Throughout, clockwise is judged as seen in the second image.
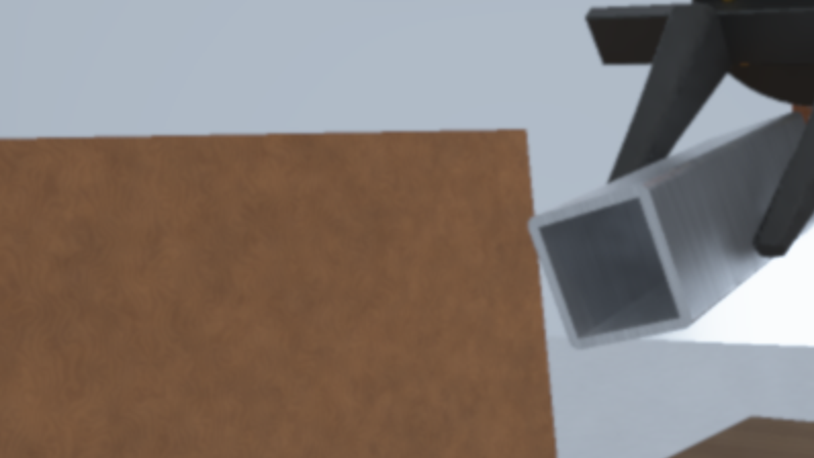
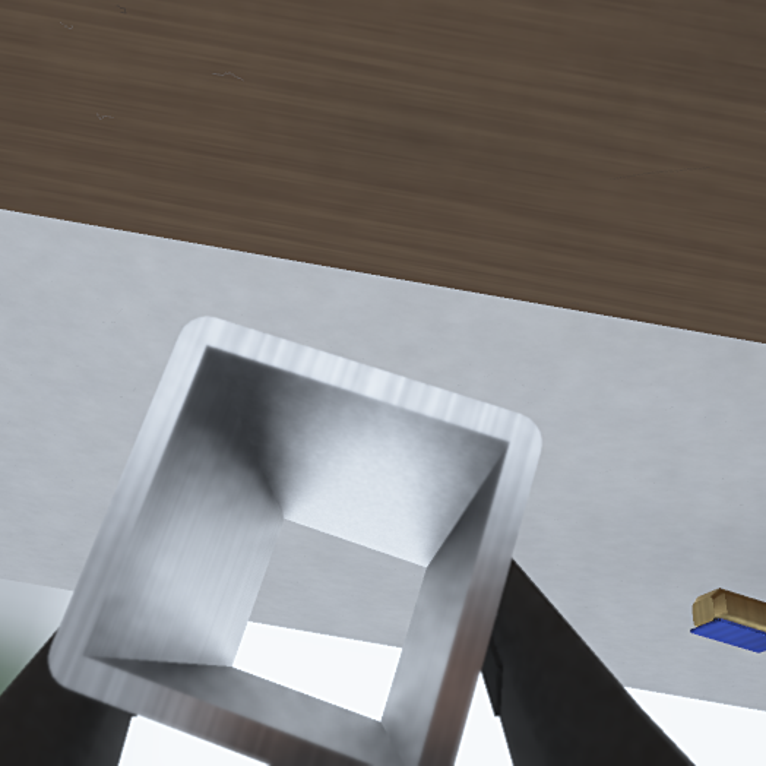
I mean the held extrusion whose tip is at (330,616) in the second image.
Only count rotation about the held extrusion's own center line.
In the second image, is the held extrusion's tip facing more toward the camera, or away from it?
away
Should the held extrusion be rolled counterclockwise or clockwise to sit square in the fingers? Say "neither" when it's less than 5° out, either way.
counterclockwise
